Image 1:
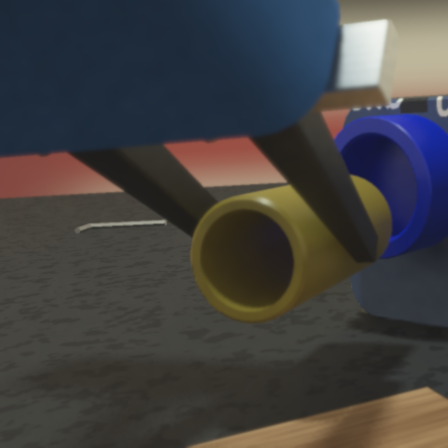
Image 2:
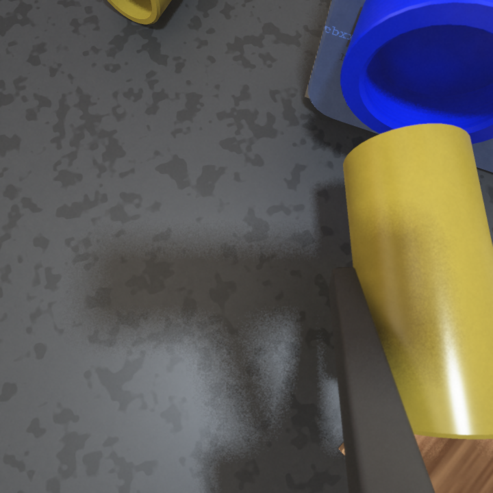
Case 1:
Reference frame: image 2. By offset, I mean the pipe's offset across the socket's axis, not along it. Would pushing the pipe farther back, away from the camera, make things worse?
Yes

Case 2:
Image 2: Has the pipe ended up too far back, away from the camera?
Yes

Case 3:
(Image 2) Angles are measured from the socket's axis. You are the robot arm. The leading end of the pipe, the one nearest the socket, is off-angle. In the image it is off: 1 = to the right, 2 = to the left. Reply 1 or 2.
2

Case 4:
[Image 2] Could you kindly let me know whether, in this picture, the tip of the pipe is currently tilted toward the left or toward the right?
The tip is tilted toward the left.

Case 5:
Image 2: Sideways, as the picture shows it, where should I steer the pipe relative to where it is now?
Further right

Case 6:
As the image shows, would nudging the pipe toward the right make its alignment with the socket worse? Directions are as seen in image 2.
No

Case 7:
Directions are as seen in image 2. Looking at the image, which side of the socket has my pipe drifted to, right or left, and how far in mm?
Left, 2.6 mm
